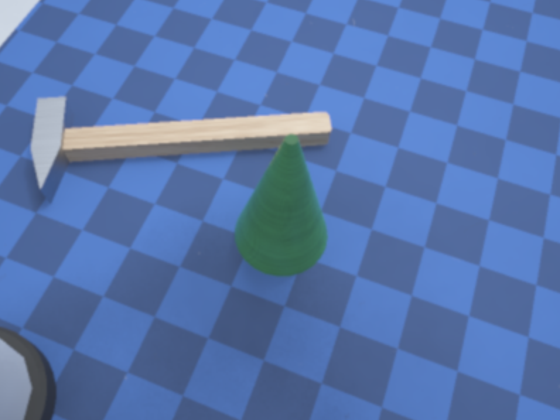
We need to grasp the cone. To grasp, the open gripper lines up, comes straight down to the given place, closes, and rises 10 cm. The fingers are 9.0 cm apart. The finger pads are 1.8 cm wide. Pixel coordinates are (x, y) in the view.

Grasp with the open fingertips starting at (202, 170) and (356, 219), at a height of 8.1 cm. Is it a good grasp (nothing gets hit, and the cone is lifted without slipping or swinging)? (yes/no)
no
